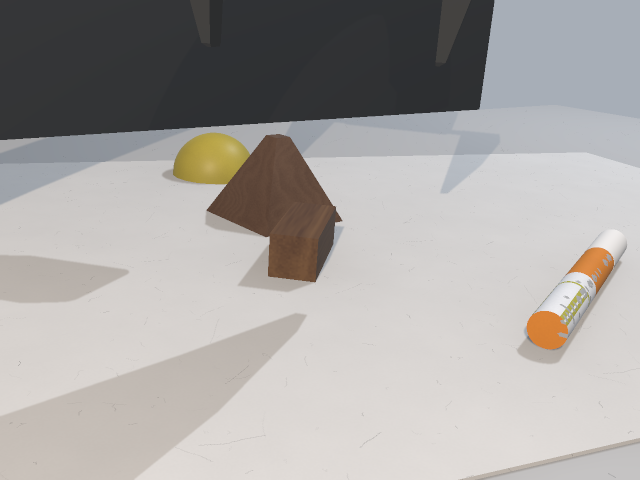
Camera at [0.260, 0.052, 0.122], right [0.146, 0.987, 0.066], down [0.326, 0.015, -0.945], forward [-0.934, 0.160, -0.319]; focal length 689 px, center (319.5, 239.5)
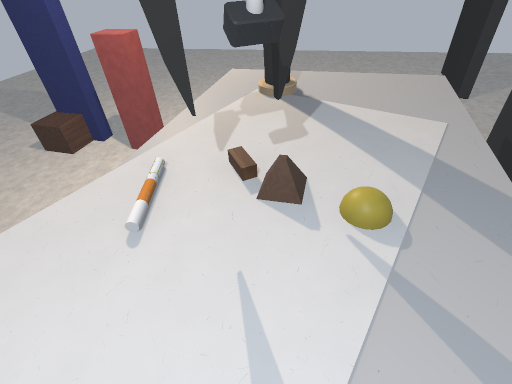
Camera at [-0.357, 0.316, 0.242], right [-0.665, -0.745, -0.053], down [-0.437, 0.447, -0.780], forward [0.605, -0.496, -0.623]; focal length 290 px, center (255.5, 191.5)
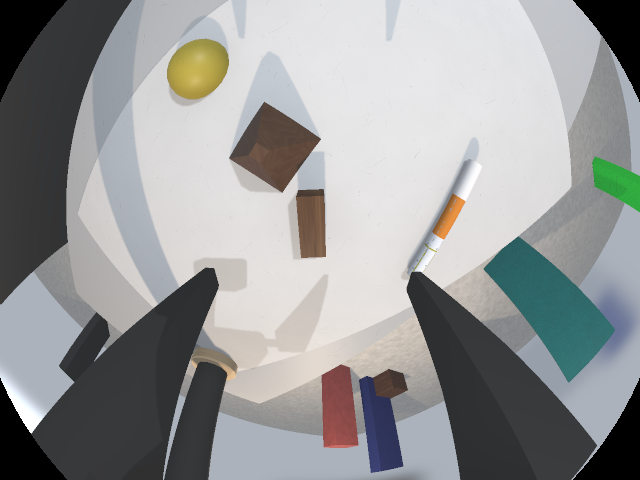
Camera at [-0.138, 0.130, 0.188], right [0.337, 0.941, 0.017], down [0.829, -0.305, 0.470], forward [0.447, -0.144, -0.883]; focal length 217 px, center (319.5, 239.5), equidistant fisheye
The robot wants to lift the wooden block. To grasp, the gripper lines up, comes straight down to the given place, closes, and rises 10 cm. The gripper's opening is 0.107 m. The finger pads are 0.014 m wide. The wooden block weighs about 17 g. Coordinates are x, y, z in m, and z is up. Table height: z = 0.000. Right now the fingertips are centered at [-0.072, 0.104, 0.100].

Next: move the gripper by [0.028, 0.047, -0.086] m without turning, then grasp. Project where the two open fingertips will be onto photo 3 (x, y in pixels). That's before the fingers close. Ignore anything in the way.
[314, 226] and [424, 230]

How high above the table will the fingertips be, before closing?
0.014 m

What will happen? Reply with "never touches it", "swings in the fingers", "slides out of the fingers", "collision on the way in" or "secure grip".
collision on the way in

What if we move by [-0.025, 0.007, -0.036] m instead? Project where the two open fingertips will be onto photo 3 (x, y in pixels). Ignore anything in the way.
[227, 208] and [394, 212]

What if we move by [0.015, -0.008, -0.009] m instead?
[225, 289] and [394, 293]

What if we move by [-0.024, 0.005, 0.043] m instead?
[152, 292] and [454, 300]

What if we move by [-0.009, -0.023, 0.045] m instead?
[141, 328] and [386, 351]
